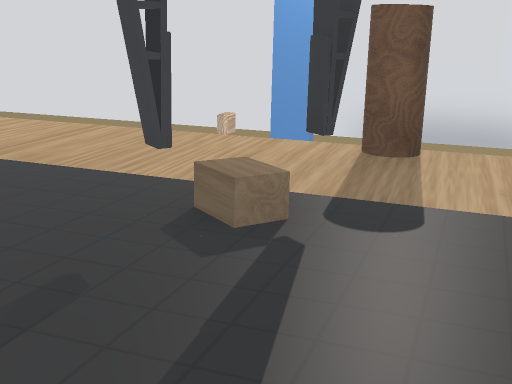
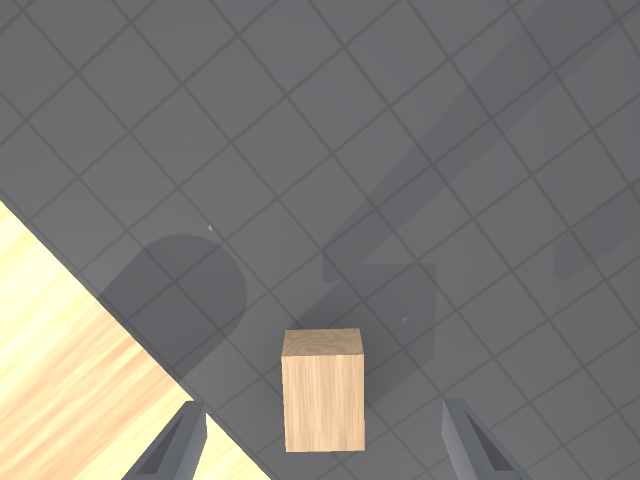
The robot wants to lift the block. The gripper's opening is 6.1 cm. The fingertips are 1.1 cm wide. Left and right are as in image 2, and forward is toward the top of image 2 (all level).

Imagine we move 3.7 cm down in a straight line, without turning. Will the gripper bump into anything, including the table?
Yes
